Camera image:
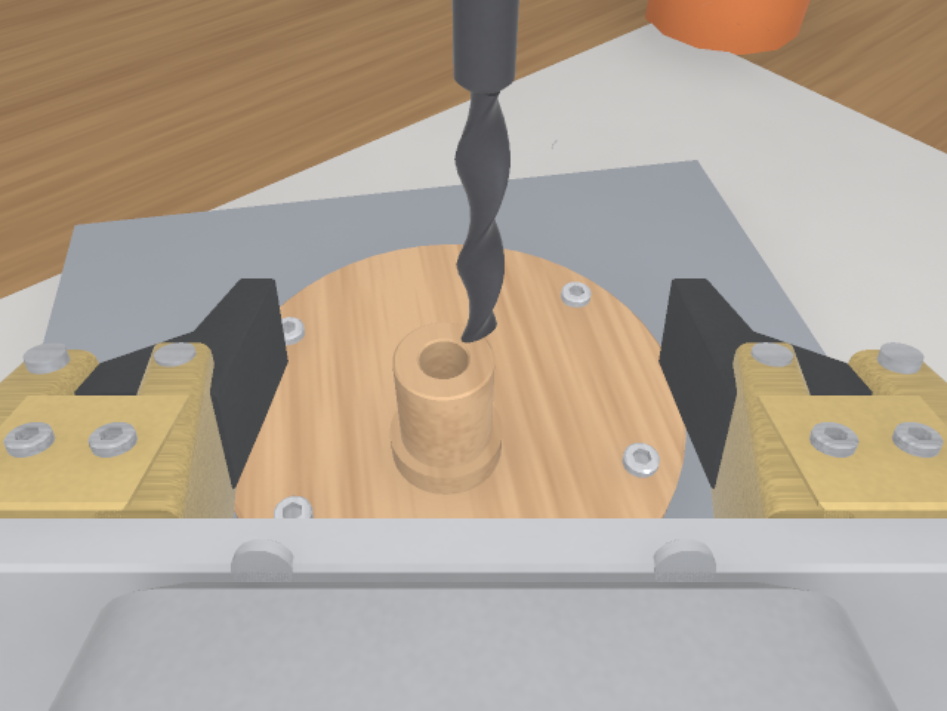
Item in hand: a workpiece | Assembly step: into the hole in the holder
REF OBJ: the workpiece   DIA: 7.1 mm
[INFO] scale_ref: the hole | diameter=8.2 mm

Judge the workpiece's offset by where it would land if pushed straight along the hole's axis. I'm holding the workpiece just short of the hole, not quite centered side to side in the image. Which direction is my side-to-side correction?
Leftward.

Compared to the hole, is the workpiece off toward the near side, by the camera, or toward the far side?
Toward the far side, 1 mm.

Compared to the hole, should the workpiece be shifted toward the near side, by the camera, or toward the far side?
Toward the near side, 1 mm.

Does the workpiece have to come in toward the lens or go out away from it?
in
